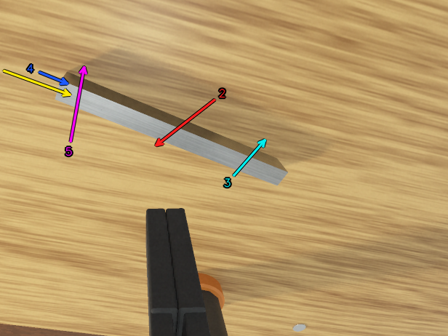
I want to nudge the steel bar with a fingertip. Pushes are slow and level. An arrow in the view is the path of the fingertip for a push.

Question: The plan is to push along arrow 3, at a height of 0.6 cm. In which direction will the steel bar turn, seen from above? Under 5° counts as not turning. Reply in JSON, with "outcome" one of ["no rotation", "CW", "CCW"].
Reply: {"outcome": "CCW"}
